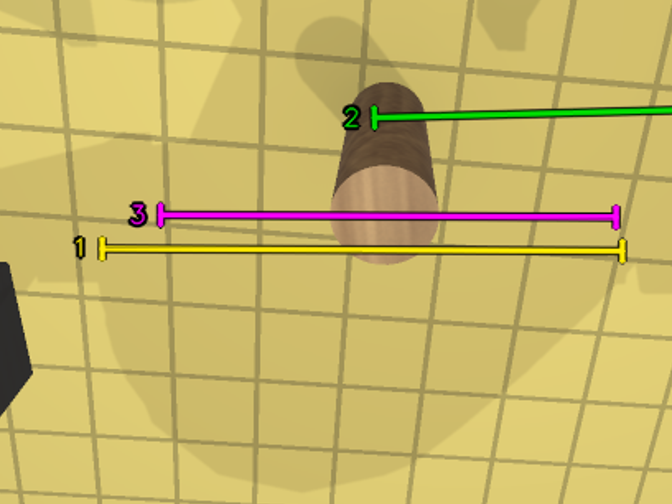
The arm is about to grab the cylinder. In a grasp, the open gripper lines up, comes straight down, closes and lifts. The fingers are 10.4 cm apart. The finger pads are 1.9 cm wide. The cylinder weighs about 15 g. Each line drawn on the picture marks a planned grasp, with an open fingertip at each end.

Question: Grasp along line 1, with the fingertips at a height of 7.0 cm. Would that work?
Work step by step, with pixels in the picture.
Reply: Open fingertips: (102, 248) and (622, 251)
Way in: clear.
Between the pads: nothing. They close 0.4 cm short of it.
Answer: No
